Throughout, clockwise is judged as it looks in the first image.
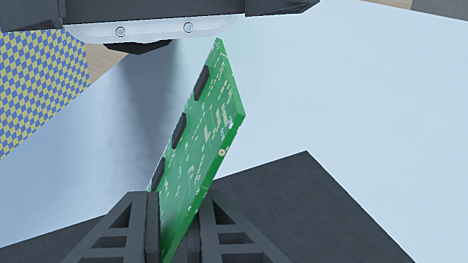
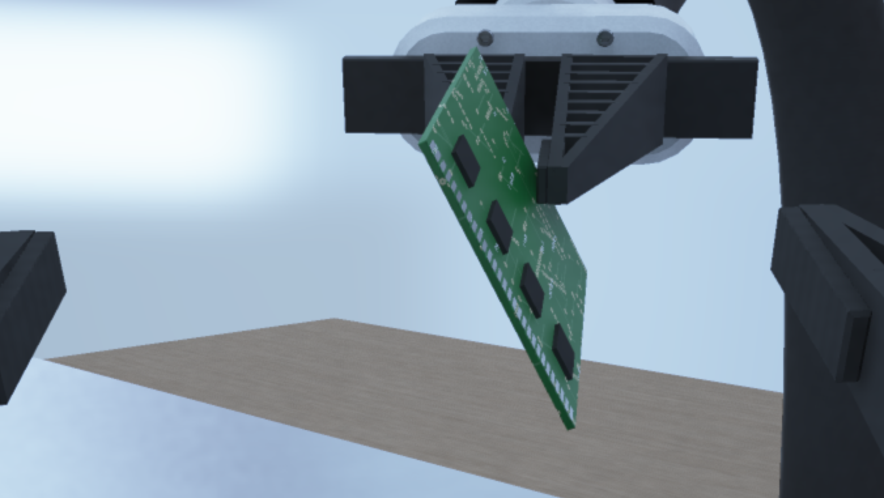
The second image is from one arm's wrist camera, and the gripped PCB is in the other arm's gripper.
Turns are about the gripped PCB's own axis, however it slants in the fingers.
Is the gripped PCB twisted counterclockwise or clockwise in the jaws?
clockwise
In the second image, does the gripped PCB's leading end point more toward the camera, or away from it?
toward
